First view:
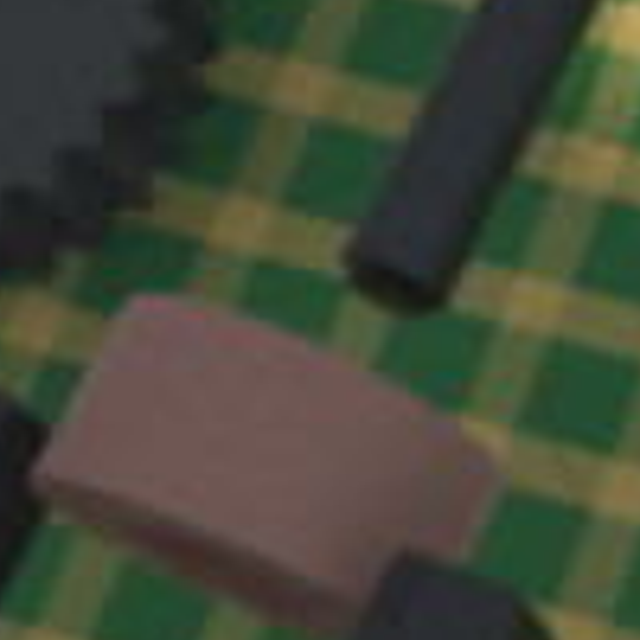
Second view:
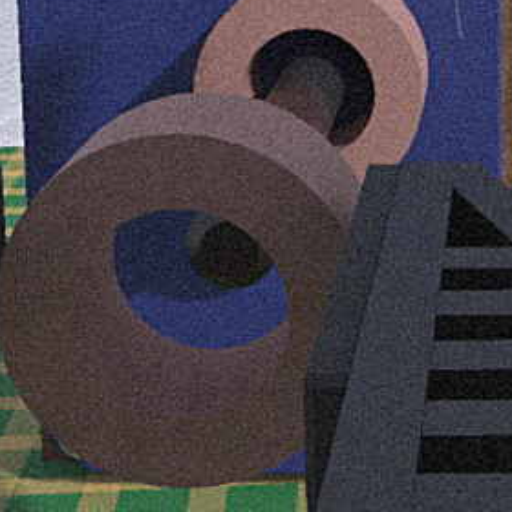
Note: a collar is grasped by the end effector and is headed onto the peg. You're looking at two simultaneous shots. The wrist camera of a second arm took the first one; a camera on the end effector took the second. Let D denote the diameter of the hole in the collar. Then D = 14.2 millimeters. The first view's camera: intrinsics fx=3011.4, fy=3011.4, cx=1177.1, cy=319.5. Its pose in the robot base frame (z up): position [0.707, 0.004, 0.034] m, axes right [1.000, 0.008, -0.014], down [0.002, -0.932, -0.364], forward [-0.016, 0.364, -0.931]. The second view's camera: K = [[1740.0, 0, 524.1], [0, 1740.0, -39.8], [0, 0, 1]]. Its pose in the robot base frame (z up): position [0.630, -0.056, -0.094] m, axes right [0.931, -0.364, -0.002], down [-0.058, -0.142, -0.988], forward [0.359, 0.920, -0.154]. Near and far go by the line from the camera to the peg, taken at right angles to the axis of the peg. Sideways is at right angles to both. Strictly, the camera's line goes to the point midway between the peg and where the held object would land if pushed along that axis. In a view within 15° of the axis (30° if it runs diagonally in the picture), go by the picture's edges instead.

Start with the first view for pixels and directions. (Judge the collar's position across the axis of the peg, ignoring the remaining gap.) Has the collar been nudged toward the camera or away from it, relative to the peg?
Toward it

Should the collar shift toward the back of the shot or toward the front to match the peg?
Toward the back

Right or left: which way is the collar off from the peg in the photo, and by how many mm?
Left, 0.8 mm

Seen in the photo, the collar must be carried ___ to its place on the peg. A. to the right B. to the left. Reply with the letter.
A
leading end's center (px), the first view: (319, 392)
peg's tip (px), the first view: (383, 300)
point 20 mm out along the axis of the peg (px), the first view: (229, 595)
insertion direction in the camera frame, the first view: [0.36, -0.87, 0.33]
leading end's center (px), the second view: (211, 255)
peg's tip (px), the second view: (229, 250)
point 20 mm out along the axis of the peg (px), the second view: (179, 348)
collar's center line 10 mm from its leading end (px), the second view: (186, 303)
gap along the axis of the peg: 7.2 mm
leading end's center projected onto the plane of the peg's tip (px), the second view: (227, 224)
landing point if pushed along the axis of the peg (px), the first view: (374, 287)
